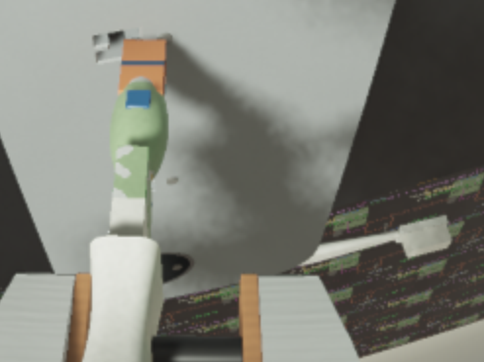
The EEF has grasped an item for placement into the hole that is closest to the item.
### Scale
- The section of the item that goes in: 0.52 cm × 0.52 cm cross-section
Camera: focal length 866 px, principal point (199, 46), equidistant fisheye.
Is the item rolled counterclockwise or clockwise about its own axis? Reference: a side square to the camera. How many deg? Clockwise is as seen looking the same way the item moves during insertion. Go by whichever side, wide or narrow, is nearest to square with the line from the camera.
Counterclockwise, 6°
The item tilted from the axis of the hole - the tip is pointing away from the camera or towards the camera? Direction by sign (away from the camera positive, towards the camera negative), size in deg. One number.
+13
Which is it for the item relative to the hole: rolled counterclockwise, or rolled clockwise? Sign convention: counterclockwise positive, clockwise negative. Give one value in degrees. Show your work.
Across its tip, its midline runs from (125, 53) to (165, 54)
Matched to the hole, that would run from (125, 54) to (165, 53)
So it's rolled about 1° clockwise
So: -1
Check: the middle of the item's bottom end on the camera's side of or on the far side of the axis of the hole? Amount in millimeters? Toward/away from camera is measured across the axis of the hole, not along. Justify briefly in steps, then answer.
Tip at (145, 53), hole at (118, 46)
Gap along the axis ≈ 1.2 mm
Pushed straight in, it lands at (143, 46)
Its miss has a component of 6.2 px away from the camera
Scale that way ≈ 4.6 px/mm
Offset = 6.2 / 4.6 = 1.3 mm
So: Far side, 1.3 mm
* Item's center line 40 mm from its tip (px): (123, 339)
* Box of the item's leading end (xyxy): [124, 38, 166, 68]
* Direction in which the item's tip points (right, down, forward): [0.01, -0.68, 0.73]
